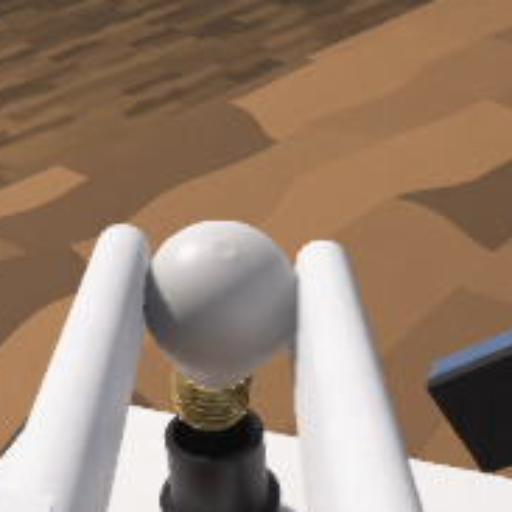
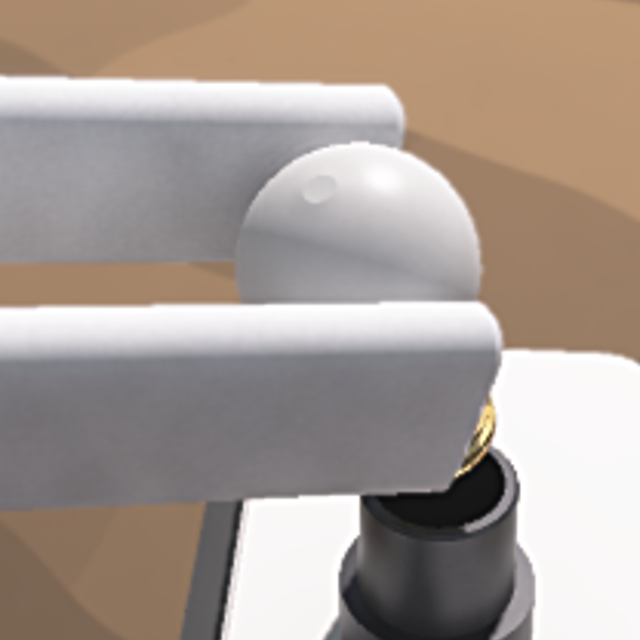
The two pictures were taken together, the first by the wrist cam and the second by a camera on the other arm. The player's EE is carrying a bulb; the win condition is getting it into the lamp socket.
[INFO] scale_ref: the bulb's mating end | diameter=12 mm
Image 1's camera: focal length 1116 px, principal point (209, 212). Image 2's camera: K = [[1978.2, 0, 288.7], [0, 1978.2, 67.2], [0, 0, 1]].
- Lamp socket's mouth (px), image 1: (213, 430)
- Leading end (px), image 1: (210, 398)
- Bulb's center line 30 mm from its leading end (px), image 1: (222, 276)
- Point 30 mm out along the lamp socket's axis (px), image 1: (197, 264)
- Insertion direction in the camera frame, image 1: [0.08, 0.88, 0.48]
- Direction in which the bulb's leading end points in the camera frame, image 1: [-0.05, 0.66, 0.75]
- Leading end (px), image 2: (438, 430)
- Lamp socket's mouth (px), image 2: (438, 480)
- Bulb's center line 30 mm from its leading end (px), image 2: (340, 231)
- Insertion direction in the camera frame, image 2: [0.03, 0.85, 0.52]
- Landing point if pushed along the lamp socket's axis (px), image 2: (437, 480)
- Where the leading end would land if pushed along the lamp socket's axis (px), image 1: (213, 430)

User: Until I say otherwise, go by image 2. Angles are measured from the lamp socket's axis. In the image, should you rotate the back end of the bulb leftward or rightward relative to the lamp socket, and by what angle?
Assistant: Rightward, 16°

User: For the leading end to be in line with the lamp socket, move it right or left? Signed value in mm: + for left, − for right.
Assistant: 0

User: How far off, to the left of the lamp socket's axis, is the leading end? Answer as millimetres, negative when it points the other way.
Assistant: 0

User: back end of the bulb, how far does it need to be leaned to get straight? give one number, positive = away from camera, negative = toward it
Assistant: +14°

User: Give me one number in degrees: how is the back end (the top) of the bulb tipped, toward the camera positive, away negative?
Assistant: +14°

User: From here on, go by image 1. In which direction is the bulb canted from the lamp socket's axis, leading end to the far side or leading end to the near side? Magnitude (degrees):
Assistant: Far side, 21 degrees

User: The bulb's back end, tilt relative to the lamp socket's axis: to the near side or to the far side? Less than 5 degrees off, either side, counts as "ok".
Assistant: Near side
